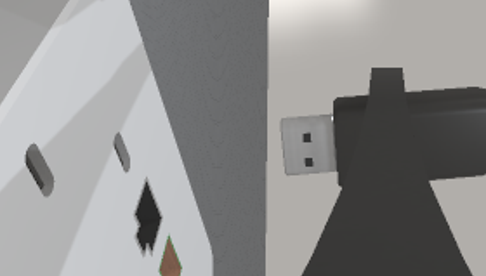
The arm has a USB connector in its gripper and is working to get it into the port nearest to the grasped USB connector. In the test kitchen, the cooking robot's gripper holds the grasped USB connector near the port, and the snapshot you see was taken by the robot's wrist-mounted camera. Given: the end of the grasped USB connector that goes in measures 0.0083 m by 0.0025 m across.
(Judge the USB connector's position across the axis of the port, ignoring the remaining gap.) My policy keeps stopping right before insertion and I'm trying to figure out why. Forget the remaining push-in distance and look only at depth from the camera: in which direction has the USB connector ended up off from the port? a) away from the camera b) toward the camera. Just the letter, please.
a
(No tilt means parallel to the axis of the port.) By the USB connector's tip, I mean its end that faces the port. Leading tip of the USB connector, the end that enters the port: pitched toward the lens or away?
Toward the lens
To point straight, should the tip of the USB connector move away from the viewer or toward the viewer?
away
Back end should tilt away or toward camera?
toward
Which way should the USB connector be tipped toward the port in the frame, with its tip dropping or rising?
rising
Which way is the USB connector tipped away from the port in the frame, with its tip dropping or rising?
dropping
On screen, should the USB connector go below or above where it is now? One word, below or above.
below
